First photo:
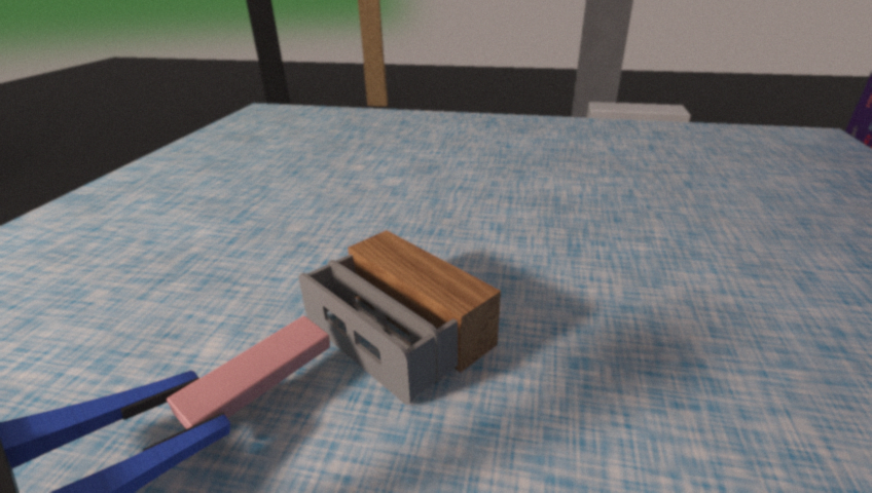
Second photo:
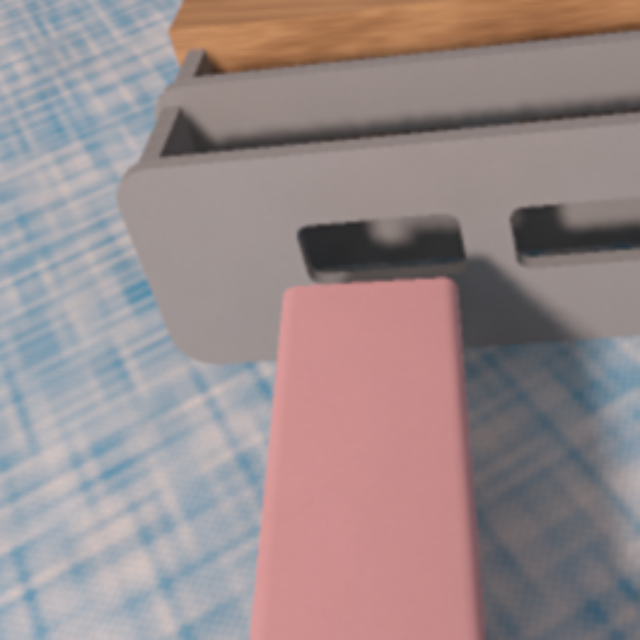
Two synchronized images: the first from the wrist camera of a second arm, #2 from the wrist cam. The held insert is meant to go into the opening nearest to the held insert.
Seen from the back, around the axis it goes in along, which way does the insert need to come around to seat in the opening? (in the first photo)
Counterclockwise

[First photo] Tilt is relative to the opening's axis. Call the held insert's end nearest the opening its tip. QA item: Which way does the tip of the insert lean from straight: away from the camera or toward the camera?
The tip leans 4° away from the camera.

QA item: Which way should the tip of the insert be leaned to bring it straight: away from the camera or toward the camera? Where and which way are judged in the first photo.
The tip should be leaned 4° toward the camera.

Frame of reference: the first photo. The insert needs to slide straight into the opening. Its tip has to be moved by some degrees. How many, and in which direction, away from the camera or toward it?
4 degrees, toward the camera.

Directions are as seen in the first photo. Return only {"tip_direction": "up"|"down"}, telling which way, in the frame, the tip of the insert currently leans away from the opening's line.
{"tip_direction": "up"}

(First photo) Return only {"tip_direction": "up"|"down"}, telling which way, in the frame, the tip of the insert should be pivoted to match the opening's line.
{"tip_direction": "down"}

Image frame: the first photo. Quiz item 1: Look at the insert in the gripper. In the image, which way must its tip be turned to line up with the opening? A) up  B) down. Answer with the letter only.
B
